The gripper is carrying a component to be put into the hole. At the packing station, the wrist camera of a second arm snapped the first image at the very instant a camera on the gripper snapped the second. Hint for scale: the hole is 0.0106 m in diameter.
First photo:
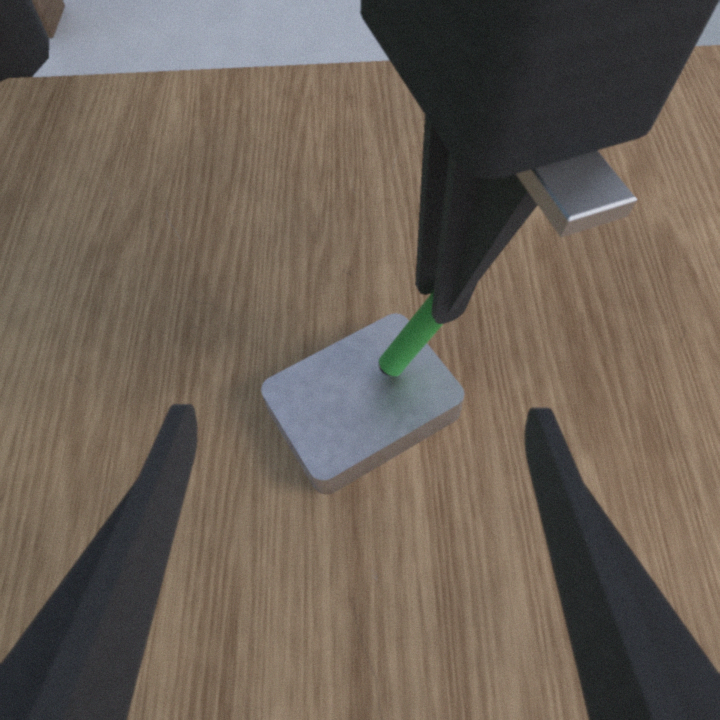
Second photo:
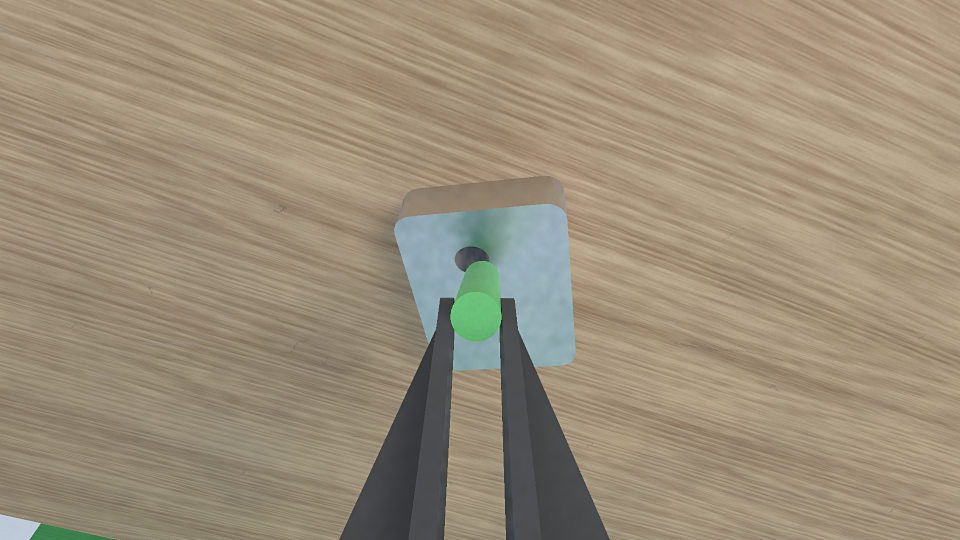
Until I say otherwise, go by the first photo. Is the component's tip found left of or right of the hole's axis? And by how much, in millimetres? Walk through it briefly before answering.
Tip at (390,365), hole at (391,364)
Gap along the axis ≈ 5.6 mm
Pushed straight in, it lands at (390,372)
Its miss has a component of 1.3 px left
Scale that way ≈ 2.5 px/mm
Offset = 1.3 / 2.5 = 0.5 mm
So: Left, 0.5 mm
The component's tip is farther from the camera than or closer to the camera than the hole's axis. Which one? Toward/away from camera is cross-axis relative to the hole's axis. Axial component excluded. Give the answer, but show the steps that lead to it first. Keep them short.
The first photo: tip at (390,365), hole at (391,364)
The second photo: tip at (481,278), hole at (472,260)
Let g be the gap along the axis, d the offset away from the first photo's camera, and s the offset to the right in the first photo
s ≈ -0.5 mm
In the first photo it looks -0.5 mm out along the axis: 0.52 g + 0.85 d = -0.5
In the second photo it looks 4.9 mm out along the axis: 0.64 g - 0.25 d - 0.73 s = 4.9
Solving: g = 5.5 mm, d = -4.0 mm
So: Closer
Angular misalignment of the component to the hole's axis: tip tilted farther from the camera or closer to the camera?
Closer
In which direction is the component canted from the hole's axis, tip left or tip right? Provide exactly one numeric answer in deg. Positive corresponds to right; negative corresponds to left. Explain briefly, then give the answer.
Tip at (390,365)
20 mm back along its center line: (417,333)
If it were straight, that would be at (390,337)
The difference has a component of 26.7 px right
At about 2.71 px/mm, that's 26.7 / 2.71 = 9.9 mm
Its rear end leans asin(9.9 / 20) = 30° that way, so its tip points left
So: -30
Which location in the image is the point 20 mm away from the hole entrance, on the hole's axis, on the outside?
(391,336)
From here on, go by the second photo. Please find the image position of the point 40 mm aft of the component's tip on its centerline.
(477,306)
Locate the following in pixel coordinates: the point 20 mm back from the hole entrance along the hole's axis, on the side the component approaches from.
(466,306)
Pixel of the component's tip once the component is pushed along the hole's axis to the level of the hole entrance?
(483,266)
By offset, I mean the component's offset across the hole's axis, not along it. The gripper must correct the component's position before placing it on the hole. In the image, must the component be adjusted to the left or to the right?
To the left
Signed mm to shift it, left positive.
3.5 mm
